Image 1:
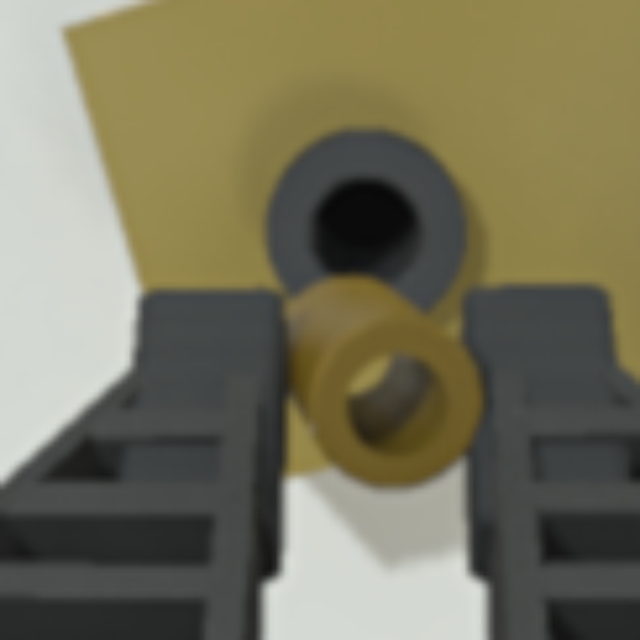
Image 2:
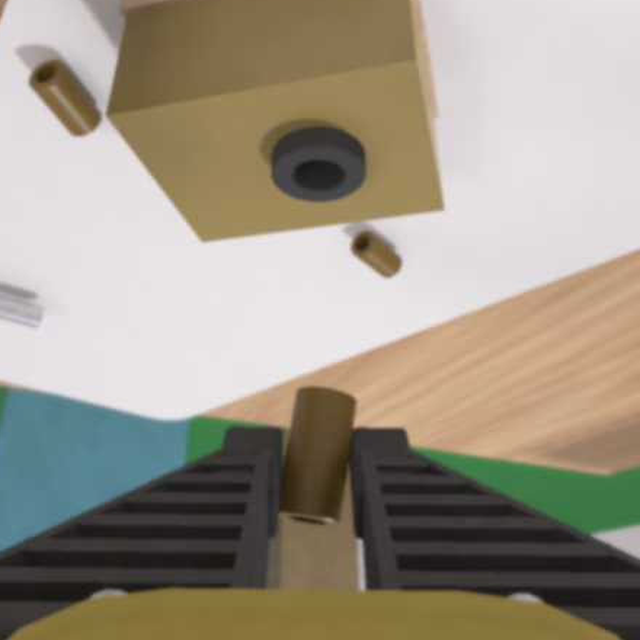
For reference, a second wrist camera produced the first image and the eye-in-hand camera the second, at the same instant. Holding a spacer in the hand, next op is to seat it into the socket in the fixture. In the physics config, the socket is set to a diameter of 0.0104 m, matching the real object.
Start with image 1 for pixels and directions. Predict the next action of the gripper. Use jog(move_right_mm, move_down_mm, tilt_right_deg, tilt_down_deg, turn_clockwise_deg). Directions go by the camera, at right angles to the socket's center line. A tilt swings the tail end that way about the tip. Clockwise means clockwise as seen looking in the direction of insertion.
jog(1.1, -1.7, -9, 2, 0)
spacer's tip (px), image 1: (348, 350)
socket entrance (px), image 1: (365, 233)
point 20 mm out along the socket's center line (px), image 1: (365, 267)
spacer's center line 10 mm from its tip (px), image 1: (372, 377)
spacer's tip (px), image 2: (326, 396)
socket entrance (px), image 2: (318, 176)
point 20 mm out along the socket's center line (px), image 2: (318, 265)
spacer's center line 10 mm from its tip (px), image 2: (316, 460)
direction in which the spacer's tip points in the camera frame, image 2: [0.17, -0.85, 0.51]
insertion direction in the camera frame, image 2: [0.01, -0.84, 0.55]
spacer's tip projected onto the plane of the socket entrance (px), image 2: (324, 171)
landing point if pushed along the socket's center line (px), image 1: (353, 251)

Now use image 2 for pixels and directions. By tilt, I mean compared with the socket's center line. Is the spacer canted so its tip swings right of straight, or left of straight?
Right

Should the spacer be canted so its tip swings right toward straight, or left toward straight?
Left
